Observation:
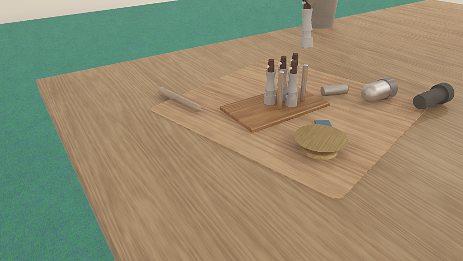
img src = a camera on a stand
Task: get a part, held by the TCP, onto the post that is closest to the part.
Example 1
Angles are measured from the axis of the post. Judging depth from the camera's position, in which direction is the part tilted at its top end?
Away from the camera's position
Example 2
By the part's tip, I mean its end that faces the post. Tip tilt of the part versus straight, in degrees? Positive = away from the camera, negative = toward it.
-8°
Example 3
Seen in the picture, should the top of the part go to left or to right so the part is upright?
right
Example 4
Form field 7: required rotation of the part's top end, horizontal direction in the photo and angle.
Right, 4°
